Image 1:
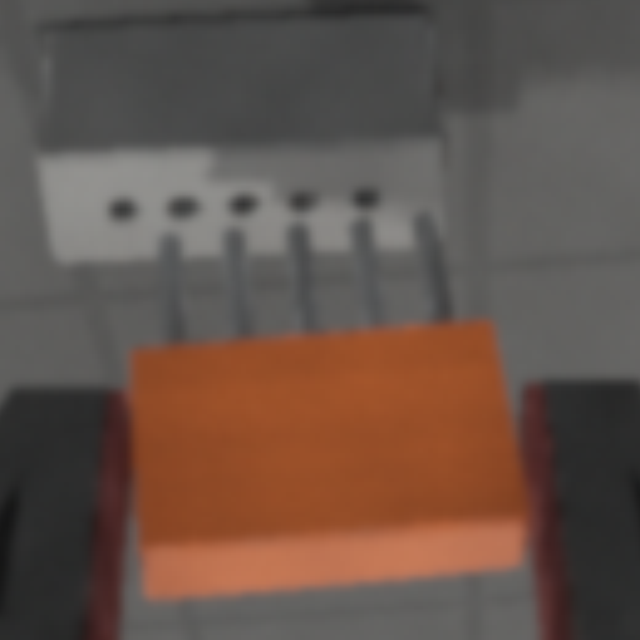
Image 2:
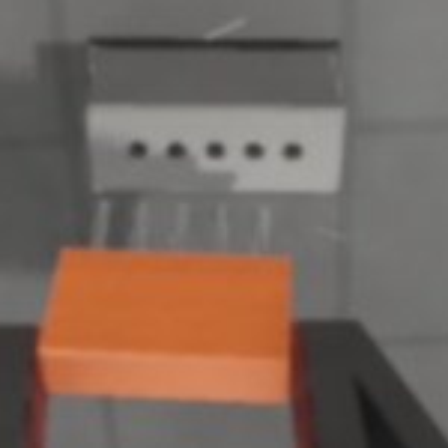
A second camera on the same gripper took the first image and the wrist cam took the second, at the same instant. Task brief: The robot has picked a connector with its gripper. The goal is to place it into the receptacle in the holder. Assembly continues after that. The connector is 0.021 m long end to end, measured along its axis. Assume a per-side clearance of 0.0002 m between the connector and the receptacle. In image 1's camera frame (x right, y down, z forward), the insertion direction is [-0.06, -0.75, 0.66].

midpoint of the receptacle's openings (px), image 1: x=245, y=206
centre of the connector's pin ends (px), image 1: x=296, y=230
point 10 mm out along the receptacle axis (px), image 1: x=249, y=342
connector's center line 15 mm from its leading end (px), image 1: x=323, y=455
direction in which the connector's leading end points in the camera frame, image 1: [-0.10, -0.75, 0.65]
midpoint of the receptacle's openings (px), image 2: x=214, y=151
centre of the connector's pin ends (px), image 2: x=182, y=208
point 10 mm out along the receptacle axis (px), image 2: x=215, y=218
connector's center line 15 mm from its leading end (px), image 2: x=169, y=322
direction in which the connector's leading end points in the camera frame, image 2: [0.07, -0.61, 0.79]
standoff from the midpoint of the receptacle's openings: 0.47 cm
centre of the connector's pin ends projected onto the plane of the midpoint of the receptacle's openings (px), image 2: x=183, y=178
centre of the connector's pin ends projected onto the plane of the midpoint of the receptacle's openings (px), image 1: x=293, y=168

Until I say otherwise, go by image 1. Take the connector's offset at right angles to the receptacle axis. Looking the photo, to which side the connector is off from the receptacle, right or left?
Right

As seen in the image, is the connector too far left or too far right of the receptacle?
Too far right

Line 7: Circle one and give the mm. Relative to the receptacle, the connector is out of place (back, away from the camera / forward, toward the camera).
Forward, toward the camera, 3.0 mm

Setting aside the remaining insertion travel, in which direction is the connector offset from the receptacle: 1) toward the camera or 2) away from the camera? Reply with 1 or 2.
1

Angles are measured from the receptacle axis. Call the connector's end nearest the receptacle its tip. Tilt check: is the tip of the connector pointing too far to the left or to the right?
left

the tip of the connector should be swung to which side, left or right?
right
